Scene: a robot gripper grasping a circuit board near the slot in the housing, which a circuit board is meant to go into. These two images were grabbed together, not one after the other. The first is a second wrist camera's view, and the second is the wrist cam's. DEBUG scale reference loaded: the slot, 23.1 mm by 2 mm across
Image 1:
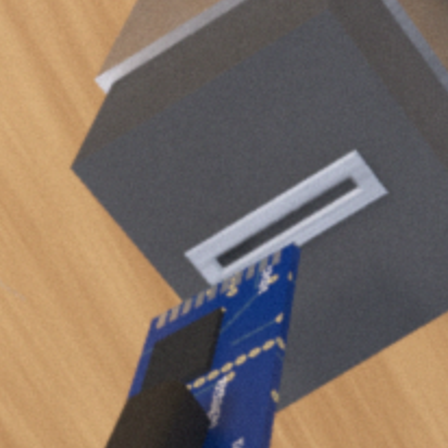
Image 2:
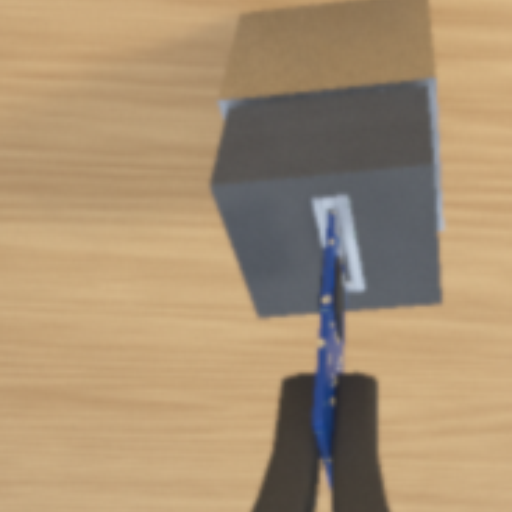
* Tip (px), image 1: (226, 283)
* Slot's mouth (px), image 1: (285, 225)
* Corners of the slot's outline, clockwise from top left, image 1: (214, 260), (349, 178), (357, 189), (222, 270)
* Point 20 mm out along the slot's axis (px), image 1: (272, 297)
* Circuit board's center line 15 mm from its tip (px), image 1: (211, 344)
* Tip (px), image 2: (337, 253)
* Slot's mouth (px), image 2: (339, 248)
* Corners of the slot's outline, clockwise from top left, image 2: (327, 210), (336, 209), (350, 283), (342, 284)
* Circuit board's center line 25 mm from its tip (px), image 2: (332, 340)
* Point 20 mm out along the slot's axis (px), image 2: (336, 311)
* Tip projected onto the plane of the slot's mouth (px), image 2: (339, 222)
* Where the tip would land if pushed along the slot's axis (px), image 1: (235, 247)
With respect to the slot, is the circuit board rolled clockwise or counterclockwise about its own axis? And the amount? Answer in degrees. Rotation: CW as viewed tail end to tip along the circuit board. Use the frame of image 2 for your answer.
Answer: 2.6° clockwise
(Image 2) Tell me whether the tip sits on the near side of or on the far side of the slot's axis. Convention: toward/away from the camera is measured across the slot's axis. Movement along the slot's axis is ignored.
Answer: Near side
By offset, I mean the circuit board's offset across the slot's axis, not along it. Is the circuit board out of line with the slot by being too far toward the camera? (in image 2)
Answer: Yes
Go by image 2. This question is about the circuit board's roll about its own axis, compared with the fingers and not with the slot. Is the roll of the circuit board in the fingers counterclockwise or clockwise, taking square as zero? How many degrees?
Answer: 2.6° counterclockwise
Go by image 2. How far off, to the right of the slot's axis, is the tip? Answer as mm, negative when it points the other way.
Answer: 0
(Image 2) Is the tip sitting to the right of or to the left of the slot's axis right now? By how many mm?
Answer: 0 mm
